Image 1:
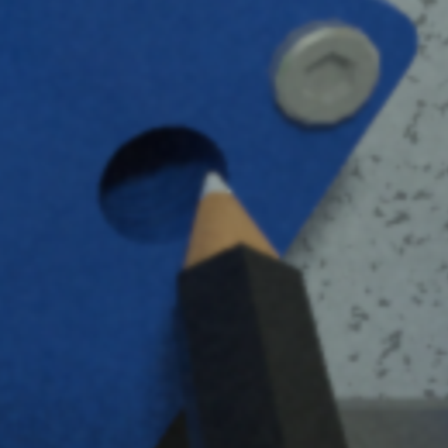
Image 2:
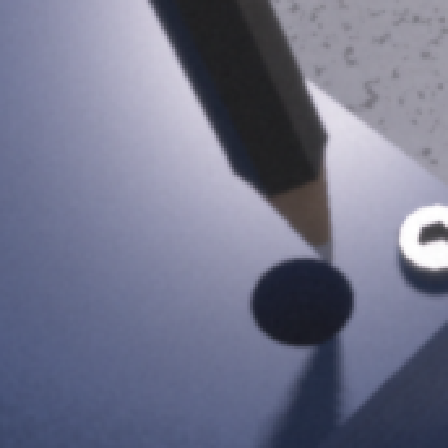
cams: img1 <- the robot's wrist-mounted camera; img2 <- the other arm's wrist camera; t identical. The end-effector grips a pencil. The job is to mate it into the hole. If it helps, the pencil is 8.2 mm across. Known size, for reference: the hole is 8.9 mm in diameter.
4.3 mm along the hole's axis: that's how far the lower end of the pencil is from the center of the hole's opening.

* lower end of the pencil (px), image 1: (212, 179)
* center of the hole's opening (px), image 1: (163, 186)
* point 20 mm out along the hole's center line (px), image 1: (251, 314)
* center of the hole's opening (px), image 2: (302, 301)
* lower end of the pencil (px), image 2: (329, 259)
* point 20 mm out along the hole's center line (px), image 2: (291, 175)
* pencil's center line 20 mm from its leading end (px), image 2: (271, 132)
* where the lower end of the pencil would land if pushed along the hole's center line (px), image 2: (331, 285)
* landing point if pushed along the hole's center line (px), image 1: (194, 154)
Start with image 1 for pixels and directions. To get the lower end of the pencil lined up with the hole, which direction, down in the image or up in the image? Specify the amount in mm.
2.3 mm down
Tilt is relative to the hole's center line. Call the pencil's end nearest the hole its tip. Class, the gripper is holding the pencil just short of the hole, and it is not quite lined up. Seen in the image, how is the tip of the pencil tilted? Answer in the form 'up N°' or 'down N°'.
up 4.0°
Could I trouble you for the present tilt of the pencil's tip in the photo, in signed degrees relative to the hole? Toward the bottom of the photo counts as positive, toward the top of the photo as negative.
-4.0°
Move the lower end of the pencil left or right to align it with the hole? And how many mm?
1.8 mm left
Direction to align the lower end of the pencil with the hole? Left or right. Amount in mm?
1.8 mm left
